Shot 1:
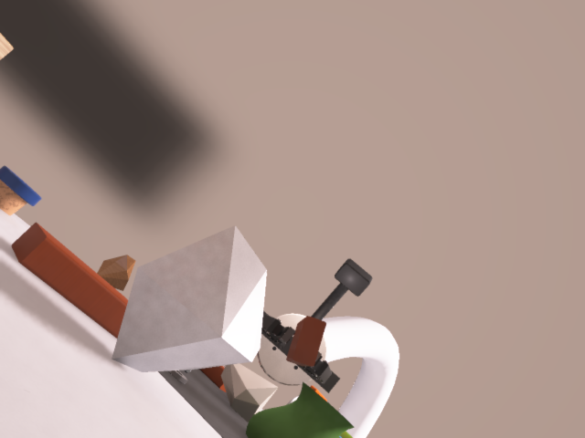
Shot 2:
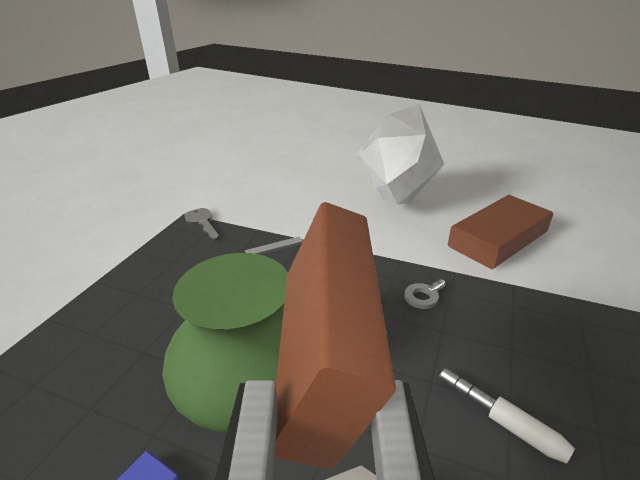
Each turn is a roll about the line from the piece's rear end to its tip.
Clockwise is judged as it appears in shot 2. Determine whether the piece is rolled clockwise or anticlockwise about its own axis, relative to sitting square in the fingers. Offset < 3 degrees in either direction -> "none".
clockwise
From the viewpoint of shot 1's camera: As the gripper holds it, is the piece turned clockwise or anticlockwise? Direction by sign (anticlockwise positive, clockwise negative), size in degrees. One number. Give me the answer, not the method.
23
